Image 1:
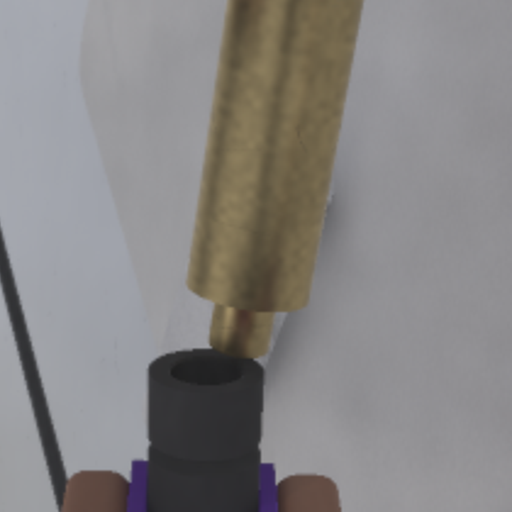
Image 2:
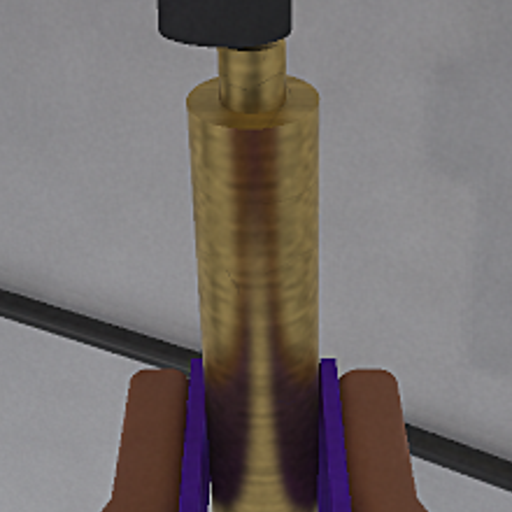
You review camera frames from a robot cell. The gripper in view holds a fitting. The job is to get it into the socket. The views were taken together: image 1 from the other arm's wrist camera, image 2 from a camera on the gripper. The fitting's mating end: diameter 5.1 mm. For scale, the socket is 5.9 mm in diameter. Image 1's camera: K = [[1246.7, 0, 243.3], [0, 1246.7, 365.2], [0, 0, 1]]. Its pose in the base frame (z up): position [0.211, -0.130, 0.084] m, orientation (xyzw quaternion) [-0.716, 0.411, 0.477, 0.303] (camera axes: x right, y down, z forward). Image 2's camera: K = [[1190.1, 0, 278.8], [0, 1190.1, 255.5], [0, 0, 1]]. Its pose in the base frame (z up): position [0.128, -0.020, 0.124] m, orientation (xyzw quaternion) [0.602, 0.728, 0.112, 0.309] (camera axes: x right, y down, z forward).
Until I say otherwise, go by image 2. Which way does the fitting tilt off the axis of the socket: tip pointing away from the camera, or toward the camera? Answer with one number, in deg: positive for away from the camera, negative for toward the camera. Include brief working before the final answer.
Tip at [251, 38]
30 mm back along its center line: [260, 359]
If it were straight, that would be at [250, 383]
The difference has a component of 21.4 px away from the camera
At about 6.07 px/mm, that's 21.4 / 6.07 = 3.5 mm
Its back end leans asin(3.5 / 30) = 7° that way, so its tip points toward the camera
Answer: -7
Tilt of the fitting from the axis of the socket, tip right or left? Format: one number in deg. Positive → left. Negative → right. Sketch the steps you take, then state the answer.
Tip at [251, 38]
30 mm back along its center line: [260, 359]
If it were straight, that would be at [250, 383]
The difference has a component of 11.3 px right
At about 11.56 px/mm, that's 11.3 / 11.56 = 1.0 mm
Its back end leans asin(1.0 / 30) = 2° that way, so its tip points left
Answer: 2
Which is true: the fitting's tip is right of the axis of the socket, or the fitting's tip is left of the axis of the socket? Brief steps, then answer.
Tip at [251, 38], socket at [225, 29]
Gap along the axis ≈ 1.4 mm
Pushed straight in, it lands at [251, 20]
Its miss has a component of 26.0 px right
Scale that way ≈ 13.77 px/mm
Offset = 26.0 / 13.77 = 1.9 mm
Answer: right
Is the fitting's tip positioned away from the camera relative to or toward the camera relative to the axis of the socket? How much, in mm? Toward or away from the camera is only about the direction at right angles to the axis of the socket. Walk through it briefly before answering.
Image 2: tip at [251, 38], socket at [225, 29]
Image 1: tip at [238, 347], socket at [206, 370]
Let g be the gap along the axis, d the offset away from image 2's camera, and s the offset to the right in image 2
s ≈ 1.9 mm
In image 2 it looks 0.7 mm out along the axis: 0.97 g - 0.26 d = 0.7
In image 1 it looks 2.6 mm across the axis (right is positive): 1.0 d + 0.04 s = 2.6
Solving: g = 1.4 mm, d = 2.5 mm
Answer: away, 2.5 mm
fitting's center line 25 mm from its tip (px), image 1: [288, 40]
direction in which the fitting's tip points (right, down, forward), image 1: [-0.15, 0.93, 0.34]
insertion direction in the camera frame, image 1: [-0.04, 0.93, 0.38]
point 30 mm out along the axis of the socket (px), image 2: [227, 385]
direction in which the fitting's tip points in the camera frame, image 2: [-0.02, -0.84, -0.54]
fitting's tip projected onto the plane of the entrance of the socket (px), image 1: [237, 362]
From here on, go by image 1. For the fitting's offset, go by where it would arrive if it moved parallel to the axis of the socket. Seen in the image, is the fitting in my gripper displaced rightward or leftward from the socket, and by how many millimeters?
Rightward, 2.6 mm
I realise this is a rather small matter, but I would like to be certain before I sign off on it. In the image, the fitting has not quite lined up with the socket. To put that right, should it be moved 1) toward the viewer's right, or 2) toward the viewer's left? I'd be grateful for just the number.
2
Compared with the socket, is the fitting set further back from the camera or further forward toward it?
Further back
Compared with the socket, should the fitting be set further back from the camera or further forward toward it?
Further forward
